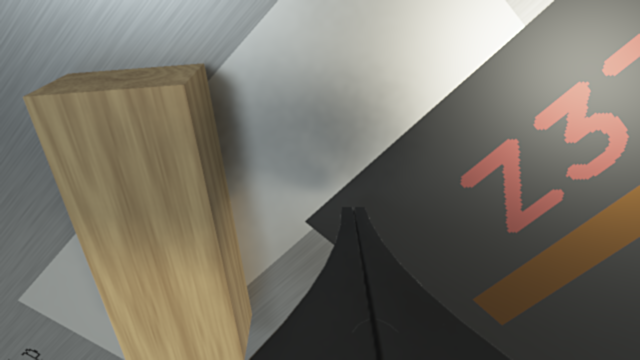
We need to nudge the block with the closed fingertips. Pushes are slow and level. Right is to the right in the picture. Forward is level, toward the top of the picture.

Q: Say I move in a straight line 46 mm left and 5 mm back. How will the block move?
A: It slides along with almost no turn.

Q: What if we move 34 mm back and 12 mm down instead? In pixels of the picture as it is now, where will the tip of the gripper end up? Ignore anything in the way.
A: [345, 285]
